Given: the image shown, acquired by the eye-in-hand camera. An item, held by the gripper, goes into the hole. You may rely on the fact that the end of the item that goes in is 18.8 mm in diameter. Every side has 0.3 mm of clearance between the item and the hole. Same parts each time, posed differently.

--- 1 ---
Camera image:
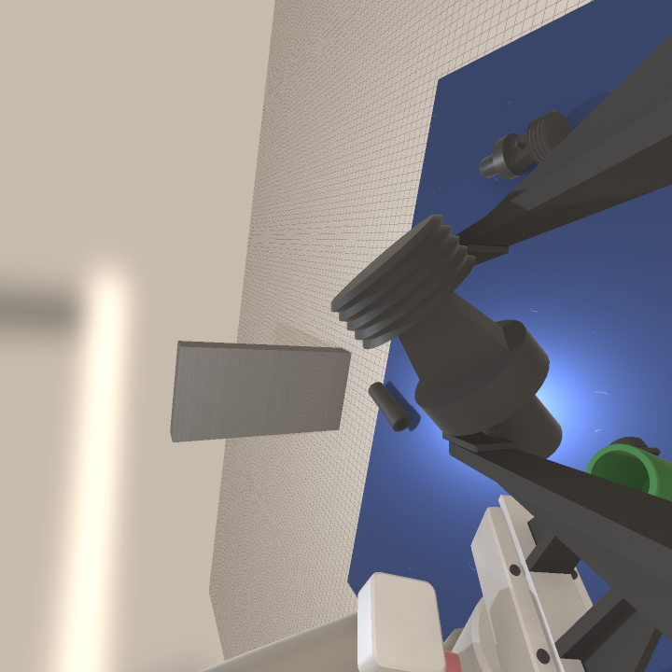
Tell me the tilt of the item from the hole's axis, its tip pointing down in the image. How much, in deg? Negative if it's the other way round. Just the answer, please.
25.8

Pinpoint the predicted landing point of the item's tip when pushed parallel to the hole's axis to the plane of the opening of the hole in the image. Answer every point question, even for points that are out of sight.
(614, 474)

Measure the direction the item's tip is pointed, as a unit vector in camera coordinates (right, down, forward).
[0.66, 0.74, 0.14]

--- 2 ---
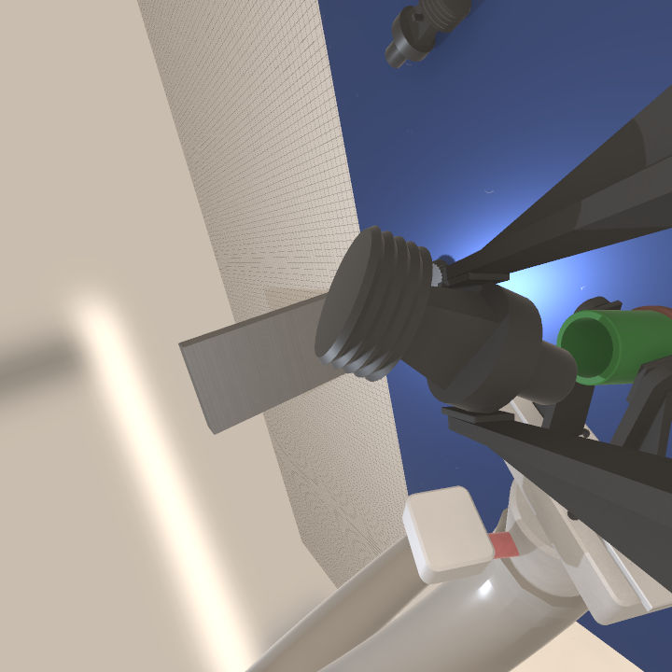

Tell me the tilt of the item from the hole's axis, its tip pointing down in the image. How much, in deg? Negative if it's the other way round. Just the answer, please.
19.9

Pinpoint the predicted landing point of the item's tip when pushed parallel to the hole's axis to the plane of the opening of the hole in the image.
(583, 375)

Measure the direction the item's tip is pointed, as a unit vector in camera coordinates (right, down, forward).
[0.91, 0.33, 0.23]

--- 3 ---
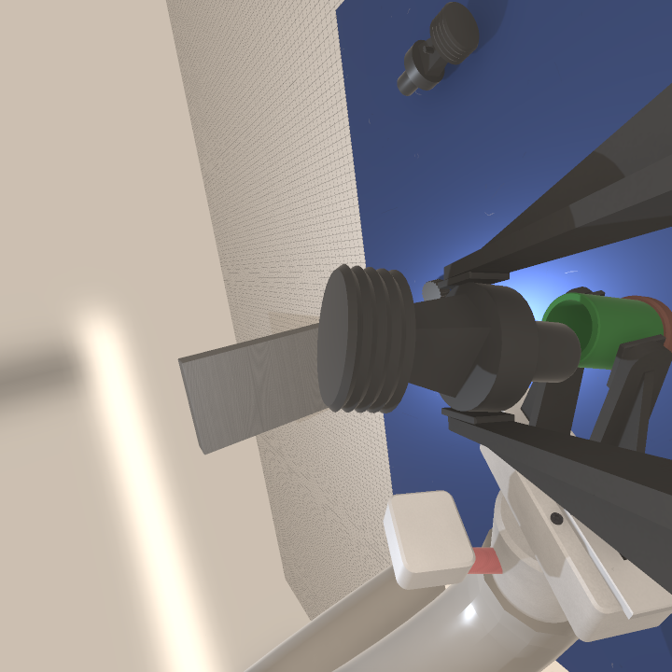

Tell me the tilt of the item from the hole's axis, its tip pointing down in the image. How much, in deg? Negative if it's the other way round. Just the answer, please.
-0.6

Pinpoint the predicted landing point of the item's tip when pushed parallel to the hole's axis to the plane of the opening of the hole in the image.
(571, 353)

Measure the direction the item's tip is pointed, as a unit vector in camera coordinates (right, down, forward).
[0.97, 0.07, 0.23]

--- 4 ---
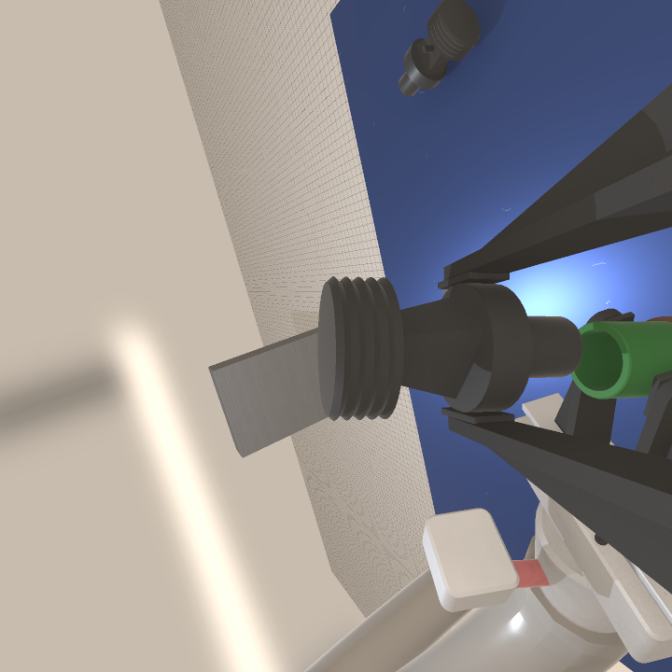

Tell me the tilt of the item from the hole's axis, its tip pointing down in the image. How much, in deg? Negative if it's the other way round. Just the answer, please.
0.7

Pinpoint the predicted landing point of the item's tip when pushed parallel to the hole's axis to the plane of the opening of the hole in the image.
(594, 346)

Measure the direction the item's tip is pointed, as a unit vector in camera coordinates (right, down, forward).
[0.99, 0.00, 0.16]

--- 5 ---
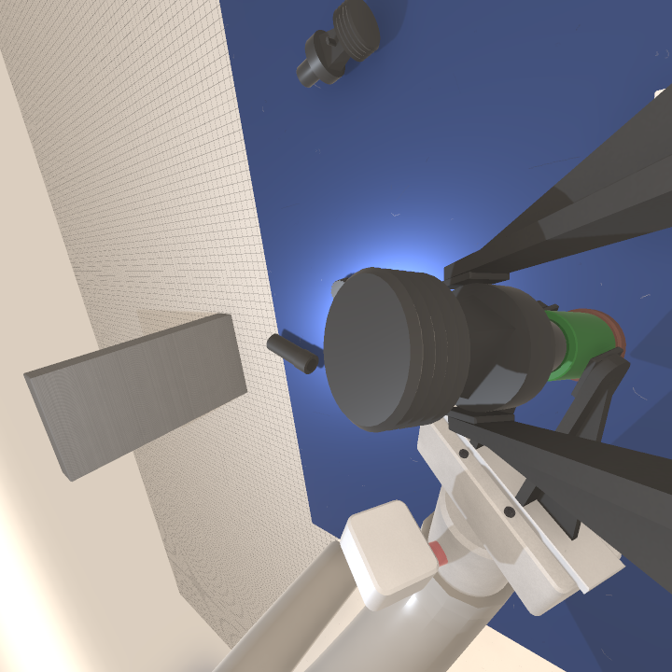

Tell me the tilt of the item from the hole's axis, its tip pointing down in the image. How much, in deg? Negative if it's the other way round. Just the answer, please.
0.0

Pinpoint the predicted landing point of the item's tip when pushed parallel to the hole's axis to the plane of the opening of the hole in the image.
(539, 346)

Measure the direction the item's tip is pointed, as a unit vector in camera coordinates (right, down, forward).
[0.86, 0.00, 0.50]

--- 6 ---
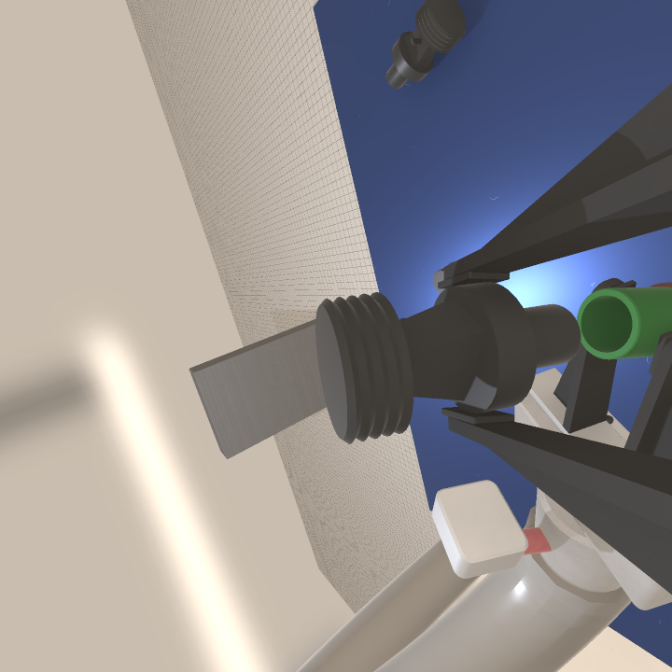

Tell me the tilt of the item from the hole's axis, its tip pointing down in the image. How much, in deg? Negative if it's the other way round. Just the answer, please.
-5.7

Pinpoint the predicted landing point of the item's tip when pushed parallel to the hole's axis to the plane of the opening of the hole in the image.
(619, 330)

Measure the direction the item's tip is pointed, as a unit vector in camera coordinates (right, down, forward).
[0.97, -0.14, 0.20]

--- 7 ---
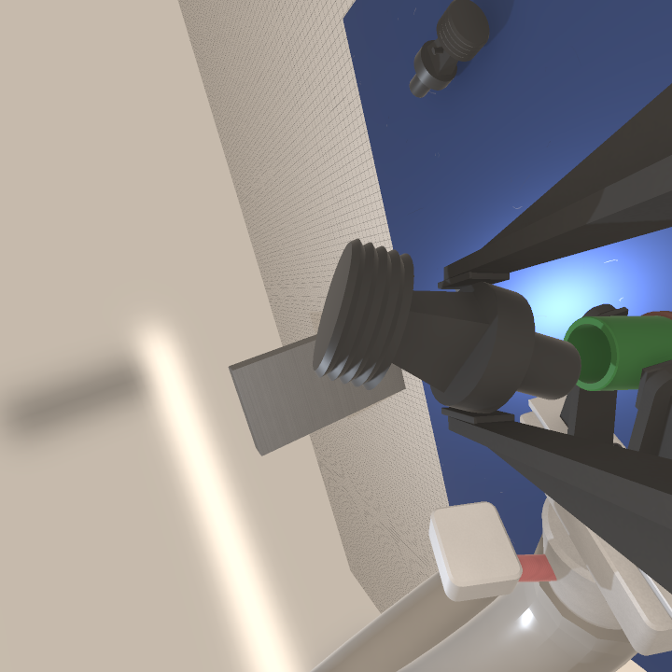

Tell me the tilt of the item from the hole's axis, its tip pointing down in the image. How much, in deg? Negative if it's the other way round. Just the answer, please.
15.5

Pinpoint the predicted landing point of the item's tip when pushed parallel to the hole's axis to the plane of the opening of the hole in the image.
(597, 369)

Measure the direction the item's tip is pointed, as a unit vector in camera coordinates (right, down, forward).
[0.95, 0.26, 0.15]

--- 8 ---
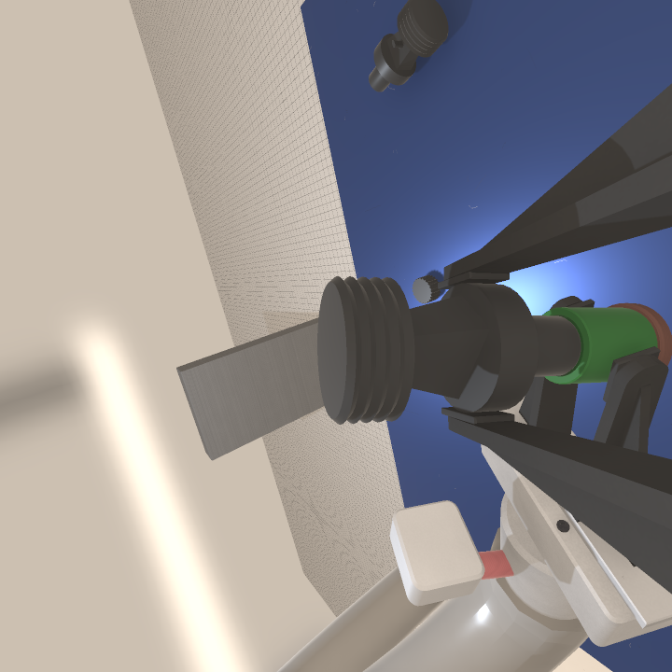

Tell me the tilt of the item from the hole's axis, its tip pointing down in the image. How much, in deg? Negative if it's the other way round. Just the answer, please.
0.0

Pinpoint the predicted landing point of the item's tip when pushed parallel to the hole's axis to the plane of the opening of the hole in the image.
(557, 345)

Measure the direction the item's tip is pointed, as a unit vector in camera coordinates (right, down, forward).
[0.97, -0.01, 0.23]
